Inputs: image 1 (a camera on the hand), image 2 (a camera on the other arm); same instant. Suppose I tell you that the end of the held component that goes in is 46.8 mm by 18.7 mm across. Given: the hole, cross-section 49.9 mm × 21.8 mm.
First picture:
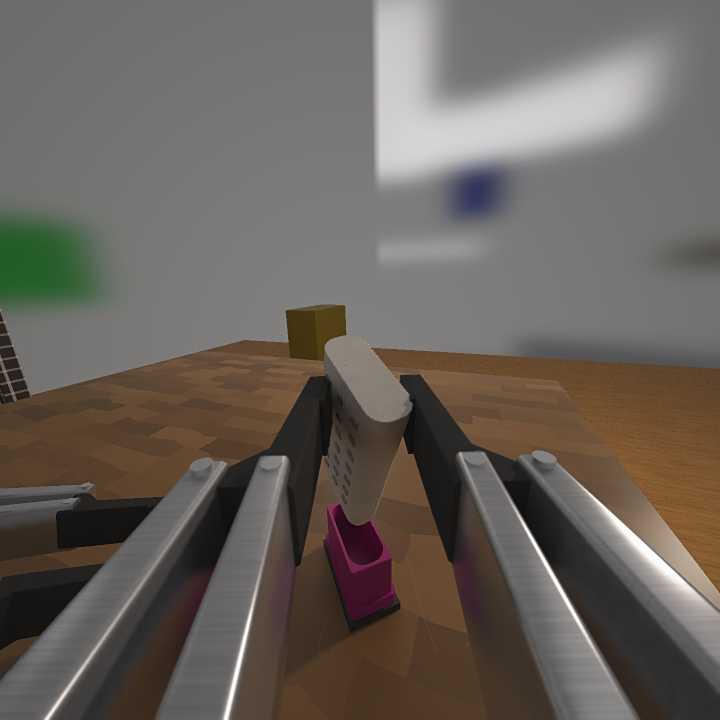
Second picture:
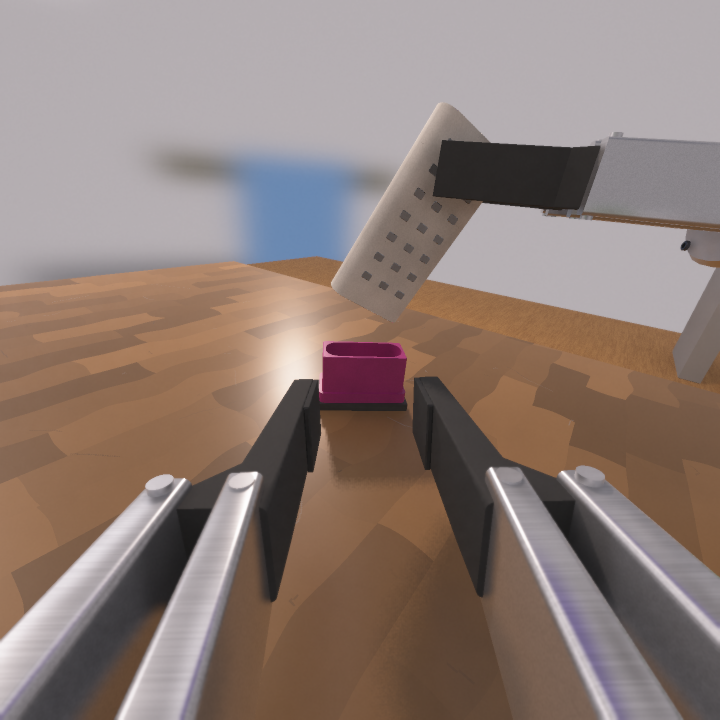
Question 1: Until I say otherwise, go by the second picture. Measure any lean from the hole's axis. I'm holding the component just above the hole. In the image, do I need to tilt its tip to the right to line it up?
Yes

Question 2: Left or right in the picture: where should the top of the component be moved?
Left

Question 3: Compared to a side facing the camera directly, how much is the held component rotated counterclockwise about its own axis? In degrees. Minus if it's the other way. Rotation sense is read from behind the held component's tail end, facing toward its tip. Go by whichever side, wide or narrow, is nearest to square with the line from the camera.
23

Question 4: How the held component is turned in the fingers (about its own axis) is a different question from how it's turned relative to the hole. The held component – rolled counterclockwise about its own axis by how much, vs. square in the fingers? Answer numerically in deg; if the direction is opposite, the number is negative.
27

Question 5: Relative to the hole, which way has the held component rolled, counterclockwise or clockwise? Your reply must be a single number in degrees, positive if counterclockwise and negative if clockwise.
8

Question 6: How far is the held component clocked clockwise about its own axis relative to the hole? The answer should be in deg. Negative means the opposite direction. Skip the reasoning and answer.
-8

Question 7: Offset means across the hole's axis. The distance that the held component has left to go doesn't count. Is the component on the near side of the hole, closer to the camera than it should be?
Yes

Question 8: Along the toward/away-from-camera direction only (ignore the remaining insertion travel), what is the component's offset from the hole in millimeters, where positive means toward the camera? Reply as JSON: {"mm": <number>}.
{"mm": 3}

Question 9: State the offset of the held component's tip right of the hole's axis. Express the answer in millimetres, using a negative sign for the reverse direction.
-2

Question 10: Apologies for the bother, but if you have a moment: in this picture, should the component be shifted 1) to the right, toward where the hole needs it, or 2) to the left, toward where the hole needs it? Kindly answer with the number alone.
1
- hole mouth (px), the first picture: [355, 528]
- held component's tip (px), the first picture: [348, 485]
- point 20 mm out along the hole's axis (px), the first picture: [354, 503]
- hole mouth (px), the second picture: [363, 349]
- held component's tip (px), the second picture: [364, 303]
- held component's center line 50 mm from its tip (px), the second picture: [413, 229]
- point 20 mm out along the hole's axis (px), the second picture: [365, 320]
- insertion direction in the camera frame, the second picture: [-0.07, 0.90, 0.44]
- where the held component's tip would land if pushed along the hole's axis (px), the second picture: [360, 351]
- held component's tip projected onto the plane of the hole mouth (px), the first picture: [350, 527]
